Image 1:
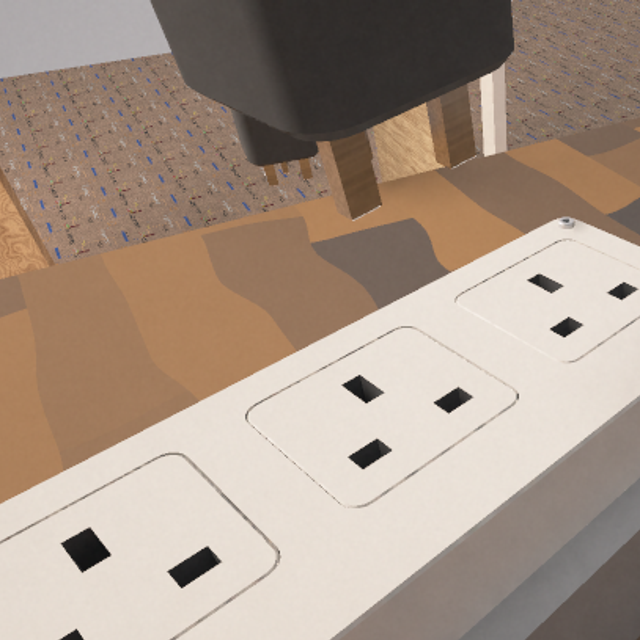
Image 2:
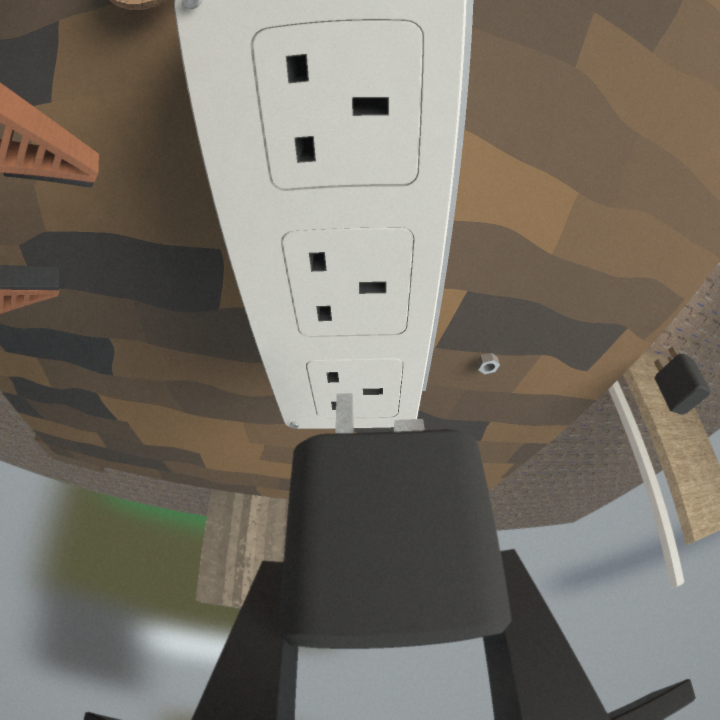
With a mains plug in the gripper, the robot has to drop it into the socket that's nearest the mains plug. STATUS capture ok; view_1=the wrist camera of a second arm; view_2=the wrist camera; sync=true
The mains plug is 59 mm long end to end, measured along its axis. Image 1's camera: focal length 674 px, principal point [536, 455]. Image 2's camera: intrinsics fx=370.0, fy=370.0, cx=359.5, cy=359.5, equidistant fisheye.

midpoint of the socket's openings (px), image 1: [384, 404]
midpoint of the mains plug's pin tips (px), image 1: [377, 170]
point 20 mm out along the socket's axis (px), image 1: [368, 325]
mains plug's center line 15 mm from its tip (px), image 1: [355, 81]
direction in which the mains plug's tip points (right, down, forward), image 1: [0.06, 0.65, 0.75]
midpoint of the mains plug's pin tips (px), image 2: [381, 423]
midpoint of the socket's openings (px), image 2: [349, 288]
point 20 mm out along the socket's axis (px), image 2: [349, 331]
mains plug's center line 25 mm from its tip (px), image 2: [386, 506]
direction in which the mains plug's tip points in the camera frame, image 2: [-0.01, -0.70, 0.71]
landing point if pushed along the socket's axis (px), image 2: [376, 317]
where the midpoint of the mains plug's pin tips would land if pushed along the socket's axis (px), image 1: [408, 358]

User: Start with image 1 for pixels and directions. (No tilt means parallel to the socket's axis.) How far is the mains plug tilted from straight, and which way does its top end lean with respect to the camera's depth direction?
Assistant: 2 degrees, top end toward the camera

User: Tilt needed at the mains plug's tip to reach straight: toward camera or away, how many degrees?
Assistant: Toward, 2°

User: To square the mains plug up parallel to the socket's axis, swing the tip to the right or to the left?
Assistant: left

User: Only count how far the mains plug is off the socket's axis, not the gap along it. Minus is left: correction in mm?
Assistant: -6.8 mm

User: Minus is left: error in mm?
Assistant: 6.8 mm

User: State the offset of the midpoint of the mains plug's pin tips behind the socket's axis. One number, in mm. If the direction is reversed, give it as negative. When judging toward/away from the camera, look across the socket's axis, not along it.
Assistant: 14.6

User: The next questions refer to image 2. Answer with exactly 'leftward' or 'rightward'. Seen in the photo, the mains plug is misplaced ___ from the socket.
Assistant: rightward
